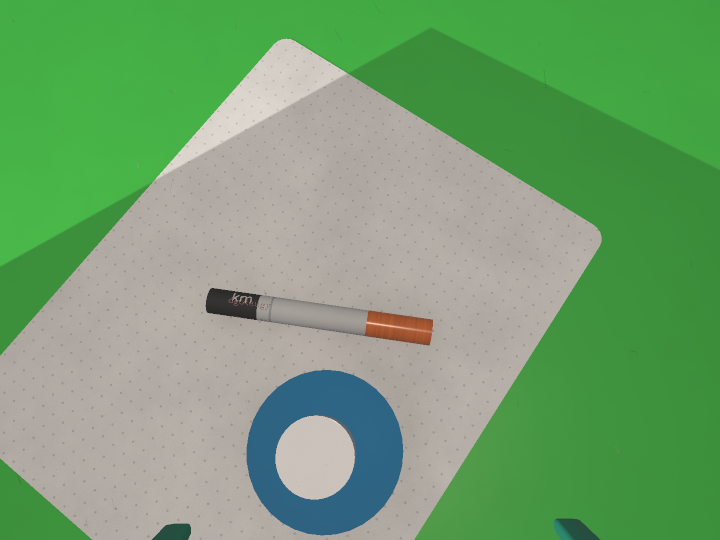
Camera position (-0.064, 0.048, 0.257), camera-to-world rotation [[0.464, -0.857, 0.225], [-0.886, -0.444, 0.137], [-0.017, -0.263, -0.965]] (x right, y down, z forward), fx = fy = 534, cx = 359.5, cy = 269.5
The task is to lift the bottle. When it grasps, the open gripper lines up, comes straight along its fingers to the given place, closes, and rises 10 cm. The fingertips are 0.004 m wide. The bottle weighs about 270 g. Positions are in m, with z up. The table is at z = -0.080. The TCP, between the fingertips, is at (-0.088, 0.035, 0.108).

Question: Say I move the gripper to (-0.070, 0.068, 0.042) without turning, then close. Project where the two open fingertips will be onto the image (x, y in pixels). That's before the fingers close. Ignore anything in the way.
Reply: (199, 406) and (436, 402)

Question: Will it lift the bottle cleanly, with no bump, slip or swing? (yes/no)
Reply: no

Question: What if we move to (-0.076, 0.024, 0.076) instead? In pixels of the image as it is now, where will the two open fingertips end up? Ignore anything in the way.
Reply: (273, 491) and (568, 487)

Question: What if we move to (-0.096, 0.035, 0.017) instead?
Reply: (250, 503) and (473, 500)
